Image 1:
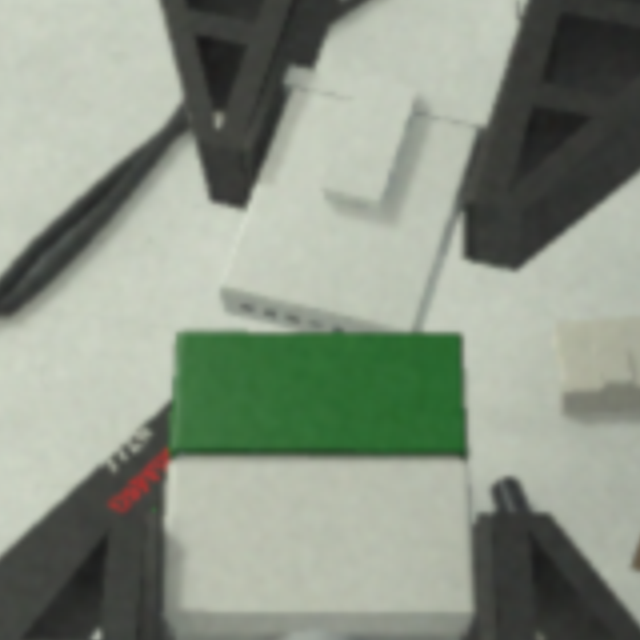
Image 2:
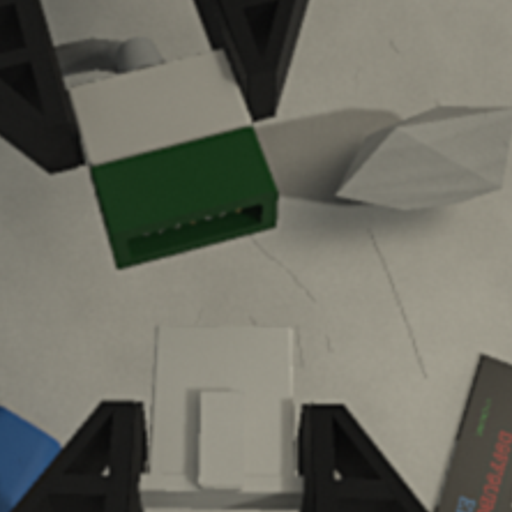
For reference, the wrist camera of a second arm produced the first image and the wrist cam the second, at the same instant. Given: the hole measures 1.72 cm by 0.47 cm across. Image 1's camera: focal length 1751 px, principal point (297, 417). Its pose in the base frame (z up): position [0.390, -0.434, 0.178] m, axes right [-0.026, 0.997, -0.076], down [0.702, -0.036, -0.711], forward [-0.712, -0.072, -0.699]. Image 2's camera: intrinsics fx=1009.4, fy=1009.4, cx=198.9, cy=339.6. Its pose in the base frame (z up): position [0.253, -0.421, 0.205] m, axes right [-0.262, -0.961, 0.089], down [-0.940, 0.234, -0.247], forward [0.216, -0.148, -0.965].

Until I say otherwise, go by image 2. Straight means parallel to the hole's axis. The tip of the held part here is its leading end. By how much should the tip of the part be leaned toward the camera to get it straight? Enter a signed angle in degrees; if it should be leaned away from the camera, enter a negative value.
10°

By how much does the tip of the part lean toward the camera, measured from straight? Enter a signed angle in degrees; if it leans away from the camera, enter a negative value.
-10°

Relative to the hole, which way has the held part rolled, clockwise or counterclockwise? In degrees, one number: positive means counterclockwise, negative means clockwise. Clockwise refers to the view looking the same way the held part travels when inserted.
-3

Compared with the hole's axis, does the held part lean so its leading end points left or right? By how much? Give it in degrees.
right, 16°

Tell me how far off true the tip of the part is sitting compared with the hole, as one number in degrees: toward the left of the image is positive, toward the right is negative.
-16°

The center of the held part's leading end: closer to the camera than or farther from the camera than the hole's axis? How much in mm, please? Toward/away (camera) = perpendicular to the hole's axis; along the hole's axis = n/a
farther, 9 mm

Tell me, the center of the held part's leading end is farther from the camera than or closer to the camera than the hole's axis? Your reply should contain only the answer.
farther
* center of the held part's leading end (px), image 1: (315, 324)
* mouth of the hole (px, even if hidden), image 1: (319, 364)
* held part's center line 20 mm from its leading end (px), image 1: (382, 130)
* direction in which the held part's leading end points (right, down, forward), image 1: [-0.30, 0.87, -0.39]
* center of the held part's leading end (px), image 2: (223, 334)
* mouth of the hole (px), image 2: (195, 231)
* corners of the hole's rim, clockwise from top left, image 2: (126, 239), (262, 203), (262, 223), (130, 258)
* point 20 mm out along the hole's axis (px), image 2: (243, 373)
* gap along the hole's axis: 10 mm
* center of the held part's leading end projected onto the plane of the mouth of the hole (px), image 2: (201, 266)
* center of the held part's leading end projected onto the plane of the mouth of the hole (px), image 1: (315, 429)

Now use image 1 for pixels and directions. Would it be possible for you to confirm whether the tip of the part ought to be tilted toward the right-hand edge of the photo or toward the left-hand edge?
It ought to be tilted toward the right-hand edge.
